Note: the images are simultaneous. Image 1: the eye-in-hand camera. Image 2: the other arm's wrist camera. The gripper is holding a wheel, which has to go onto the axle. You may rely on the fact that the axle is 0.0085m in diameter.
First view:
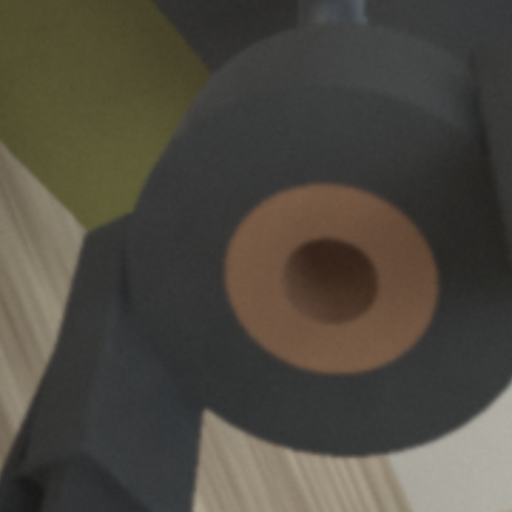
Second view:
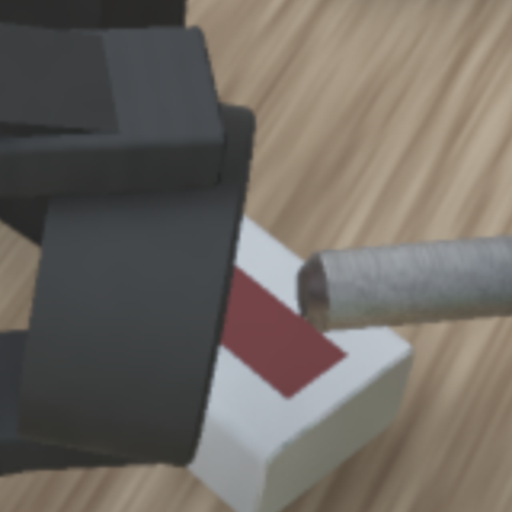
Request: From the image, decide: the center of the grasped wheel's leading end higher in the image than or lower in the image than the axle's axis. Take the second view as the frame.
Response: Higher
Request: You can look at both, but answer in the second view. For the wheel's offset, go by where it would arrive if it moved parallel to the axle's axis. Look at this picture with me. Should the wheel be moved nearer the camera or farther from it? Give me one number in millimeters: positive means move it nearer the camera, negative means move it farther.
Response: -1.1 mm
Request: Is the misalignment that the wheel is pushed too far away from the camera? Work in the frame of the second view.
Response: No
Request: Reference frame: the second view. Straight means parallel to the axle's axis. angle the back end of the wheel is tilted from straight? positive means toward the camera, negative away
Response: -10°
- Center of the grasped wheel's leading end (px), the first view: (348, 190)
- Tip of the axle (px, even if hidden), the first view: (335, 143)
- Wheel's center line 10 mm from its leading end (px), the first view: (338, 237)
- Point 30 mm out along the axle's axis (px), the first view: (340, 365)
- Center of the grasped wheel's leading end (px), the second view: (223, 290)
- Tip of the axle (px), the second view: (301, 293)
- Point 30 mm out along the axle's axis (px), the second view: (14, 318)
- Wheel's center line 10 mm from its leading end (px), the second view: (126, 273)
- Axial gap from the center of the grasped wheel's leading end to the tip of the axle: 8.4 mm
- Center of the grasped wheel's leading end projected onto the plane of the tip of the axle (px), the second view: (303, 283)
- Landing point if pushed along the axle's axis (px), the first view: (346, 138)
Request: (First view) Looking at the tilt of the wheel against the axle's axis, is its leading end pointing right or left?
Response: Right
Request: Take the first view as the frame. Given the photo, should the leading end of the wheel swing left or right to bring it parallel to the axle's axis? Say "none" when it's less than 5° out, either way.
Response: Left
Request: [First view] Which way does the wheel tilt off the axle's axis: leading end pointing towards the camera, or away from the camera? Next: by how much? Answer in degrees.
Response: 16° away
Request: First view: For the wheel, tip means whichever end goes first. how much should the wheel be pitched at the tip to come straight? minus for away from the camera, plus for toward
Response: +16°
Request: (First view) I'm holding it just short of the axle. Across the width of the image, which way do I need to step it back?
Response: To the left.
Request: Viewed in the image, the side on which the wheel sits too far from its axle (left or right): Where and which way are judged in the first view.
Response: Right
